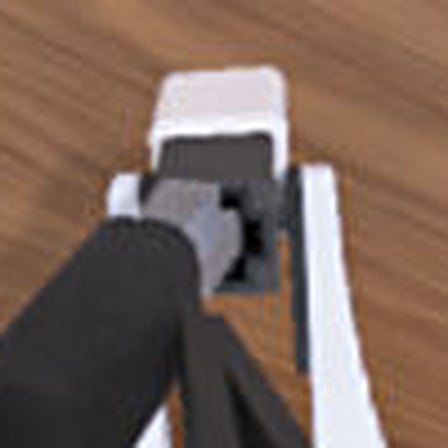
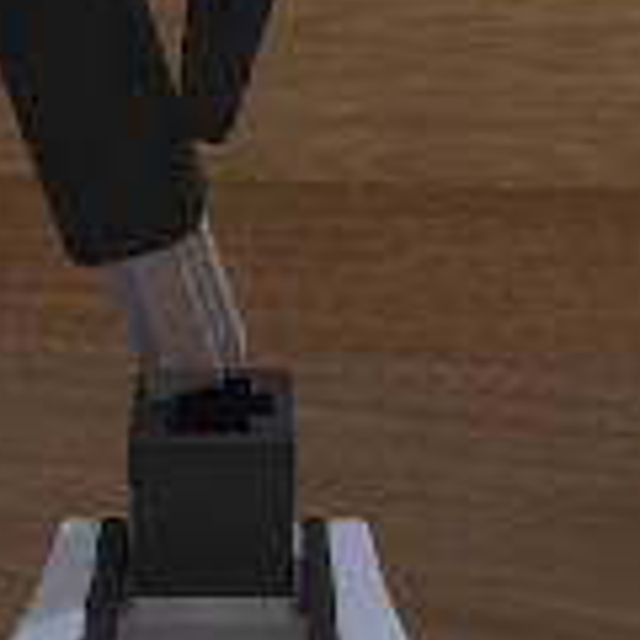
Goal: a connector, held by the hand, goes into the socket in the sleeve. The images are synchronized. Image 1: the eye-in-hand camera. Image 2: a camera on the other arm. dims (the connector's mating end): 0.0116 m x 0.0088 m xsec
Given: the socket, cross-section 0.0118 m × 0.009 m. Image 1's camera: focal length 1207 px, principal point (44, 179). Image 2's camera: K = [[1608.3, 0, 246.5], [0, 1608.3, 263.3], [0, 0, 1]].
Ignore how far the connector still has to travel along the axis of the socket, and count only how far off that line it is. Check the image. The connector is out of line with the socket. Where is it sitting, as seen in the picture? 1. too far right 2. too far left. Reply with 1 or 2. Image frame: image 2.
2
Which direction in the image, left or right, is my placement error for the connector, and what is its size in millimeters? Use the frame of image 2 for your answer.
Left, 2 mm
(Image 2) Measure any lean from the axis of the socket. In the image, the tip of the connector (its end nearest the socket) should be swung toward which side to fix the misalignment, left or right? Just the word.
left
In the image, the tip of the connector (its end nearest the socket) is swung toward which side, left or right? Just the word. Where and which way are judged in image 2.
right
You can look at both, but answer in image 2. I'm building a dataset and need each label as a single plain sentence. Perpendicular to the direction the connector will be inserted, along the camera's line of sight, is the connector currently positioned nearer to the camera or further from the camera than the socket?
It is positioned further from the camera.
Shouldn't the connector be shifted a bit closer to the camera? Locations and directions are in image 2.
Yes
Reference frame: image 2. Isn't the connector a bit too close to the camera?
No
